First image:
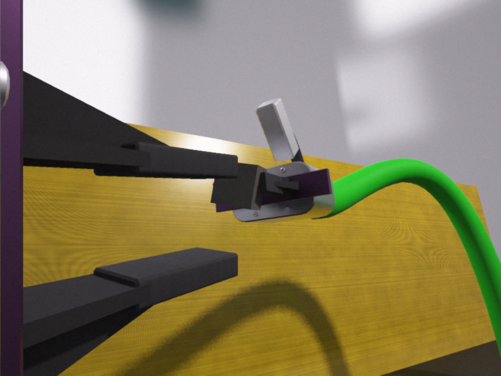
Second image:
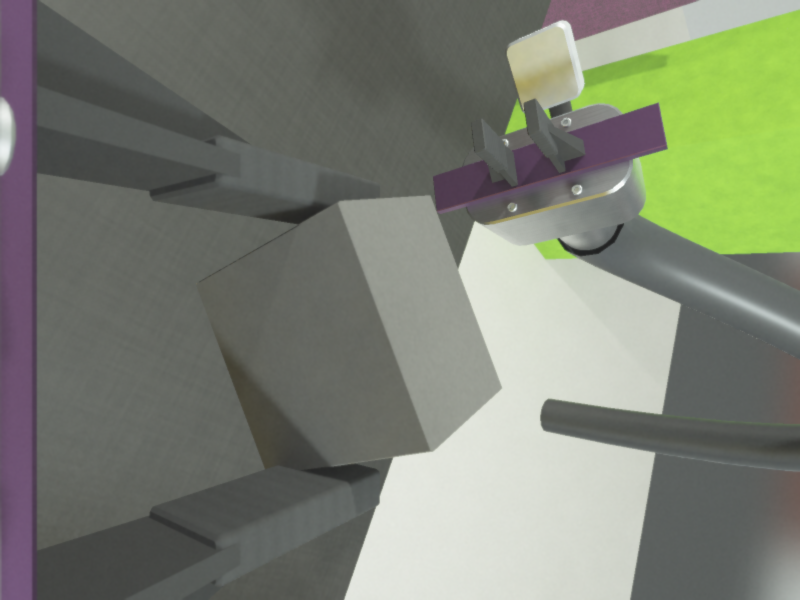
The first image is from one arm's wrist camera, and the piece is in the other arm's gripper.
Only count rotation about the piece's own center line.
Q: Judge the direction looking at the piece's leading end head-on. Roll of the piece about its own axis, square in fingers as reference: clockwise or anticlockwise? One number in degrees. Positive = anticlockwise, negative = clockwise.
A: -17
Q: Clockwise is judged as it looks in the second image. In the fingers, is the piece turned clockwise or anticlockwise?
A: anticlockwise
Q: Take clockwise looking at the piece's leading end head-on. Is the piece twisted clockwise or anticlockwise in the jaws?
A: clockwise
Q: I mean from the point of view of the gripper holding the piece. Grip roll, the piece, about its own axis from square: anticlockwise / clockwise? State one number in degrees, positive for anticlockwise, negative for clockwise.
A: +17
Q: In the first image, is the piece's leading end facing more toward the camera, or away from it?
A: toward
